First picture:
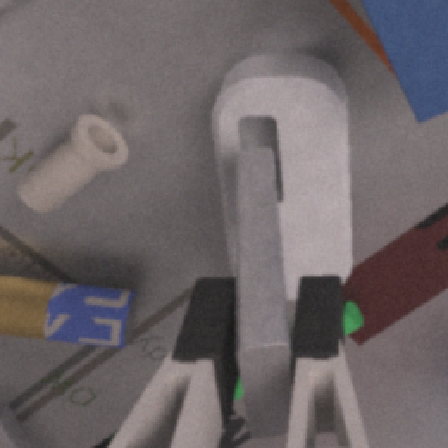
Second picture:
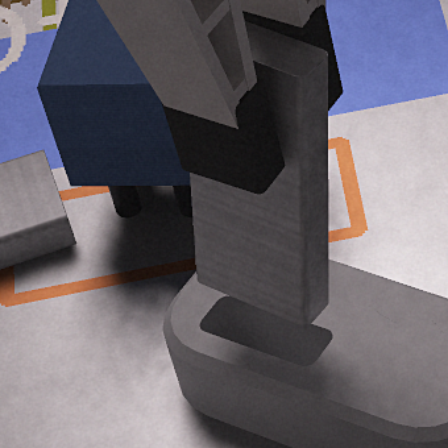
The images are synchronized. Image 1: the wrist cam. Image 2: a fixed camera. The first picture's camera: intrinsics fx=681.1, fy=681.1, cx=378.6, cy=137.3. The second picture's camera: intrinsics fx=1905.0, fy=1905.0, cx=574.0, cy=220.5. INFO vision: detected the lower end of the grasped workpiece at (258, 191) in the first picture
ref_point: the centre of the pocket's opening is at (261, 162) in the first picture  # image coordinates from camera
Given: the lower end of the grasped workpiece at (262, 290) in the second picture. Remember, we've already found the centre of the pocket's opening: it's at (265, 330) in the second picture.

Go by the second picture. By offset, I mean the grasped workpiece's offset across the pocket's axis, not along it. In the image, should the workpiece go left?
Yes

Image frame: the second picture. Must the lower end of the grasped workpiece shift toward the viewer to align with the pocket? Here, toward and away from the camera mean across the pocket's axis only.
no

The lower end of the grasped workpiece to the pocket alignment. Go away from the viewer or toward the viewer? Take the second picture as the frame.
away

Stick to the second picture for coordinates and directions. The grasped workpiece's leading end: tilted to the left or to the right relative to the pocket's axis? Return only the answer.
left

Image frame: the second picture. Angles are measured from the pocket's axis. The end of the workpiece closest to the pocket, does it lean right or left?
It leans left.

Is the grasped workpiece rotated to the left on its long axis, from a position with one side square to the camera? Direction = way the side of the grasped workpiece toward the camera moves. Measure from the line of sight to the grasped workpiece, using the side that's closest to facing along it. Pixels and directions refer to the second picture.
yes

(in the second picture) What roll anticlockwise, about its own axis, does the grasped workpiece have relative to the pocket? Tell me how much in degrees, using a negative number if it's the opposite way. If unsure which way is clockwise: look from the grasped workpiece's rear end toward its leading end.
0.0

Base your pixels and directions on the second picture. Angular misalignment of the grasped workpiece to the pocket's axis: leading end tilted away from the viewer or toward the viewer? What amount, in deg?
1.4° toward
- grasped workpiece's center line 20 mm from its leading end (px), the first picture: (262, 257)
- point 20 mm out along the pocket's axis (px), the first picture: (251, 214)
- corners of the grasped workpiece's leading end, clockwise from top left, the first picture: (234, 150), (272, 146), (280, 228), (245, 232)
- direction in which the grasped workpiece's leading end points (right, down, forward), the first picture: [-0.18, -0.54, 0.82]
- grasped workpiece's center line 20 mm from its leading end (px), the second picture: (259, 196)
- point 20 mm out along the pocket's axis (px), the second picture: (243, 245)
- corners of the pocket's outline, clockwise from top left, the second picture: (223, 293), (337, 332), (310, 369), (195, 328)
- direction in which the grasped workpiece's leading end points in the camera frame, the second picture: [-0.08, 0.74, 0.66]
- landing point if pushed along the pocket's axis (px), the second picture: (273, 331)
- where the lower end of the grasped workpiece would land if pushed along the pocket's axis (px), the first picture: (262, 166)

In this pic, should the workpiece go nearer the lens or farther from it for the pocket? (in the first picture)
Nearer

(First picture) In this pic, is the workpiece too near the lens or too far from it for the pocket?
Too far
